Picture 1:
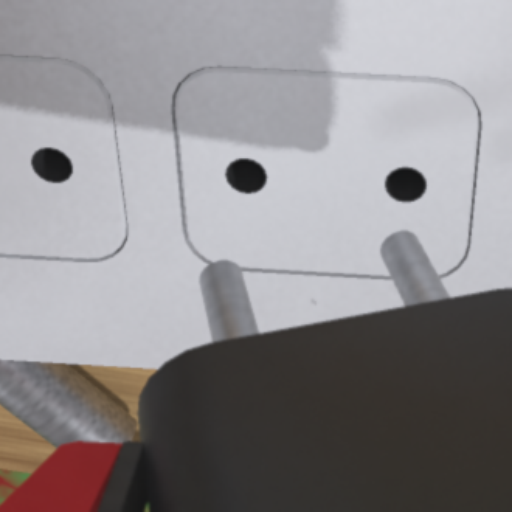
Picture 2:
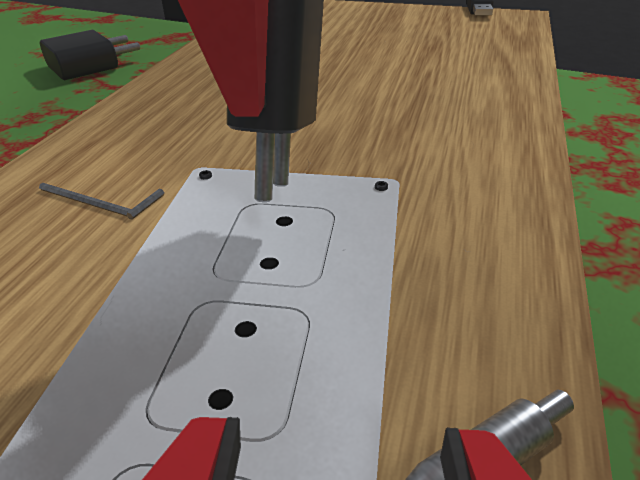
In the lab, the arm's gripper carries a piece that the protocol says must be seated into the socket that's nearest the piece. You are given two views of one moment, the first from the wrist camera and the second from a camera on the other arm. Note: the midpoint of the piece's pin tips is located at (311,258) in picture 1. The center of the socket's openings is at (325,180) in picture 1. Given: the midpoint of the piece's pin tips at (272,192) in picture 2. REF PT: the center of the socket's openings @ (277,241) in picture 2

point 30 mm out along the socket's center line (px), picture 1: (290,355)
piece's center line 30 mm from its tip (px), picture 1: (401,494)
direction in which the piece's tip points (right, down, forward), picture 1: [-0.30, -0.51, 0.80]
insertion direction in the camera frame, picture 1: [0.05, -0.49, 0.87]
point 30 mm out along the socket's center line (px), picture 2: (268,142)
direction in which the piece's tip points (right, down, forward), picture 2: [-0.07, 0.95, 0.30]
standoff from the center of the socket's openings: 15.6 mm
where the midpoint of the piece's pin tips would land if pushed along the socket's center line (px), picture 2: (276,240)
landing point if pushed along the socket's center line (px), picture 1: (327,179)

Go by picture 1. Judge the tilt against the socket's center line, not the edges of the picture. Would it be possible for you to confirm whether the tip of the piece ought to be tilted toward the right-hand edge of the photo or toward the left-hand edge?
It ought to be tilted toward the right-hand edge.

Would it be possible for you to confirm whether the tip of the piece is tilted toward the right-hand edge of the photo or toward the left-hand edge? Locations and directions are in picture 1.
It is tilted toward the left-hand edge.
